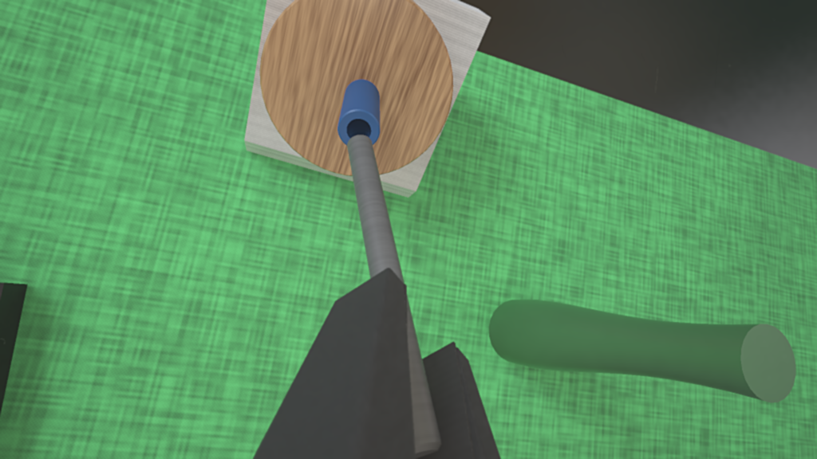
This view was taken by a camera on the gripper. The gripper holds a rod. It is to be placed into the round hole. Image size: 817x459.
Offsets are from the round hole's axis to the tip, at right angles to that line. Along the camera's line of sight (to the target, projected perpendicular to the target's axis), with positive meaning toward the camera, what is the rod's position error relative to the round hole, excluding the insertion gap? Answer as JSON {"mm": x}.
{"mm": -1}
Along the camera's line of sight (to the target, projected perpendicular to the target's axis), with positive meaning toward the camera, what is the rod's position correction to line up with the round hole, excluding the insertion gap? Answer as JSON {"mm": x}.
{"mm": 1}
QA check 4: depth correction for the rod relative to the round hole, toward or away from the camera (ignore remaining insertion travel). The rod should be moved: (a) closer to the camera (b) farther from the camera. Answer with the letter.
a
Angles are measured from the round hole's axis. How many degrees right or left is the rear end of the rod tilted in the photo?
11.0° right.
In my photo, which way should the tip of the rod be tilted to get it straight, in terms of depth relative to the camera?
Away from the camera
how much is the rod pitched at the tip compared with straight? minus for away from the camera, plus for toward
+15.8°
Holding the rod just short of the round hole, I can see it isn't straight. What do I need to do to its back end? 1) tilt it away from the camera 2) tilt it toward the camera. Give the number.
2
